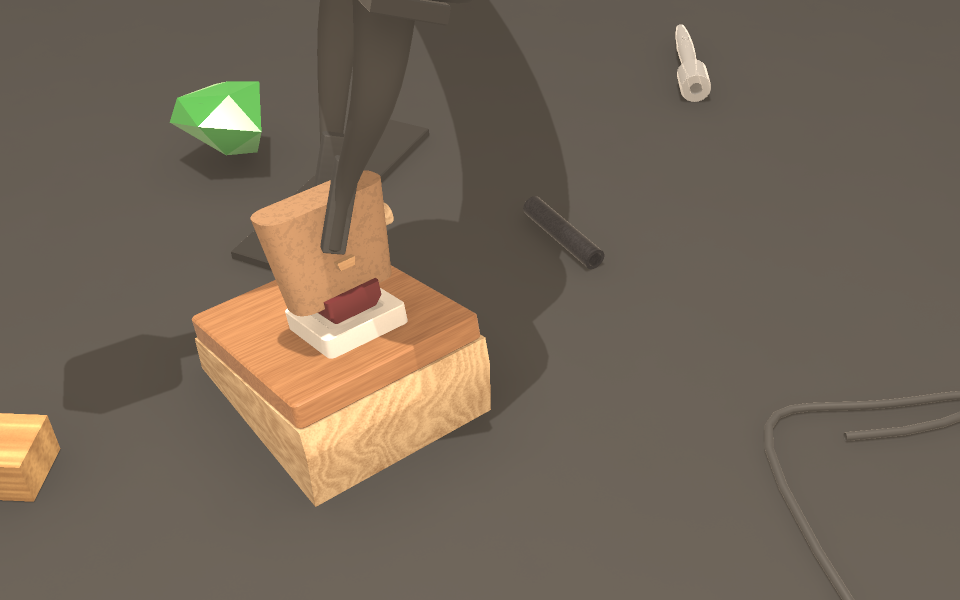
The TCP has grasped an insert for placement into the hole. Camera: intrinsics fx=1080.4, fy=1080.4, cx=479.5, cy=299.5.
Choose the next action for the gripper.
Shift the insert 10 mm farther from the camera. Then push it straight in.
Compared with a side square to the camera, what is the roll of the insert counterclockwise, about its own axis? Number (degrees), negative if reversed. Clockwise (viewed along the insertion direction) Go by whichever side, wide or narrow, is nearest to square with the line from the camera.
24
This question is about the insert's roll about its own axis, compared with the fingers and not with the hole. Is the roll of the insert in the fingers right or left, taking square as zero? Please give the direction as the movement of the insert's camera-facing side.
Right
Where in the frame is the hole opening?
(343, 306)
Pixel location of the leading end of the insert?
(344, 306)
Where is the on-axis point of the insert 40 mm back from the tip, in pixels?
(321, 213)
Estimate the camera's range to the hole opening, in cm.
43.3 cm
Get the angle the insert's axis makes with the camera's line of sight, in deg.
63°
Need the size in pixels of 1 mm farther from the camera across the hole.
1.2
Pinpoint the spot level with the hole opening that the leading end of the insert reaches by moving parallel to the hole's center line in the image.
(347, 317)
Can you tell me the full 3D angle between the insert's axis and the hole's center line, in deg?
1°
